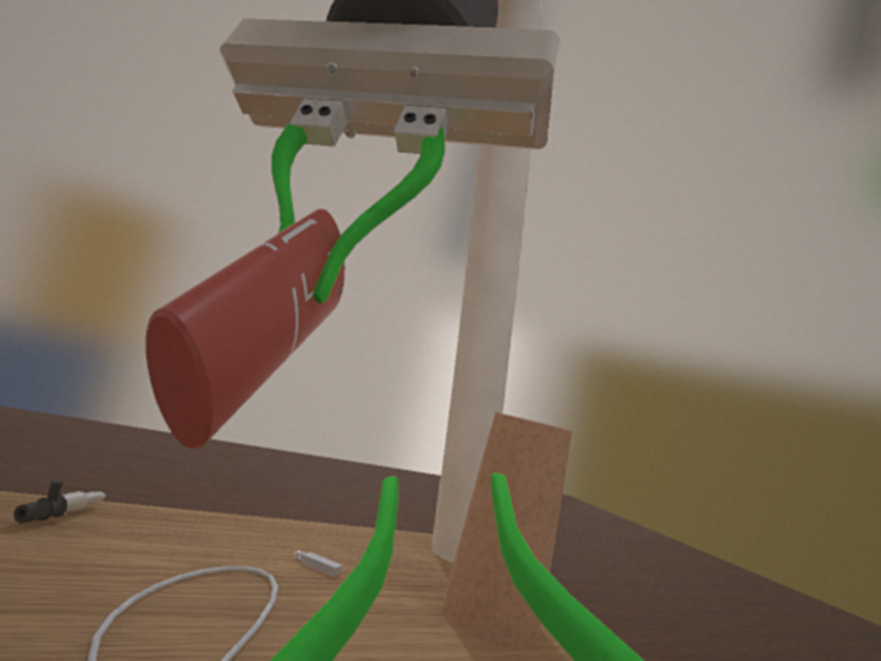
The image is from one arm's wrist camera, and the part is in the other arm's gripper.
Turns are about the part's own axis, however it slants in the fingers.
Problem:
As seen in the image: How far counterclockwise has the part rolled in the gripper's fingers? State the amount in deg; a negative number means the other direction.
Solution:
-4
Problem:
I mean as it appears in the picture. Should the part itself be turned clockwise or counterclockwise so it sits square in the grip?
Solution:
Counterclockwise
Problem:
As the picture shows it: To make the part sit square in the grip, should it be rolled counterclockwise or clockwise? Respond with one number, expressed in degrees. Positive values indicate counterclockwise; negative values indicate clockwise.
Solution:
4
